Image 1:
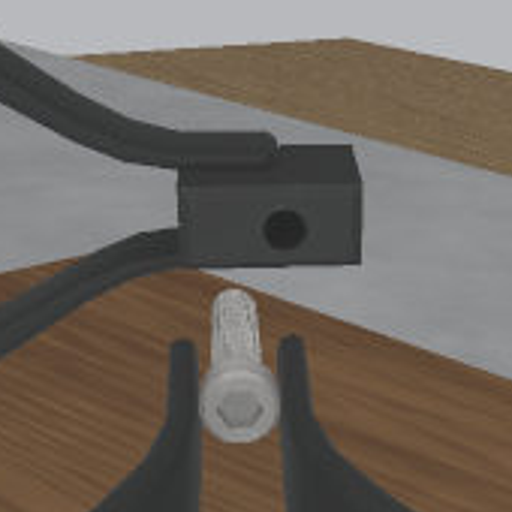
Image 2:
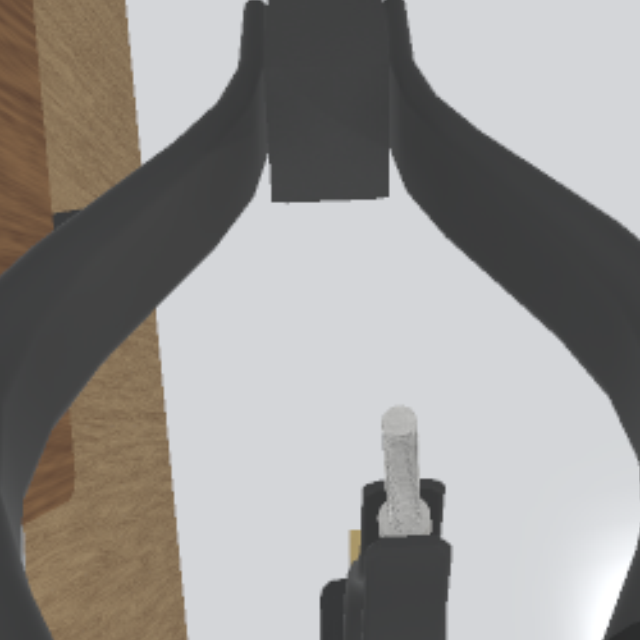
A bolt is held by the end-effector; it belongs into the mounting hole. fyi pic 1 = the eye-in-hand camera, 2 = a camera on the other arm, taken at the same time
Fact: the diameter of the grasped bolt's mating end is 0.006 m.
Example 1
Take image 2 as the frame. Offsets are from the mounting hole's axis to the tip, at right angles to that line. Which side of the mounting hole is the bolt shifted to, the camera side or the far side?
The camera side, 8.8 mm.
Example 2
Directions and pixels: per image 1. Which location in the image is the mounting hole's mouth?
(285, 230)
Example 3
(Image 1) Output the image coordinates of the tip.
(233, 308)
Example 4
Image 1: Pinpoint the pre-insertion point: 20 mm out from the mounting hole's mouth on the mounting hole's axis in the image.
(290, 276)
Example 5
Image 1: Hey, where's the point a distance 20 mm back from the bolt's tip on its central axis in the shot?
(237, 371)
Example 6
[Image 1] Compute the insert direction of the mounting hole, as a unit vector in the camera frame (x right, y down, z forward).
[-0.11, -0.45, 0.88]
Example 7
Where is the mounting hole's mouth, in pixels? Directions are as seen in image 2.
(328, 128)
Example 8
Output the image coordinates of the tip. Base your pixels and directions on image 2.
(399, 419)
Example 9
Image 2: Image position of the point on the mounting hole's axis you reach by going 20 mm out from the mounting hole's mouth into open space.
(331, 231)
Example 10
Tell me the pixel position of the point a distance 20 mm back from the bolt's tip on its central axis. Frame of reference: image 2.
(403, 495)
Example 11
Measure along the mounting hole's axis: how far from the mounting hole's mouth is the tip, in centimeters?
5.35 cm
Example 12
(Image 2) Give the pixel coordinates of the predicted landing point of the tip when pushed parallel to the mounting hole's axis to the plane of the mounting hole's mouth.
(403, 164)
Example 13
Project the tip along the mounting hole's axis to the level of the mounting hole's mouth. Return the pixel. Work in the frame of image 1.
(229, 175)
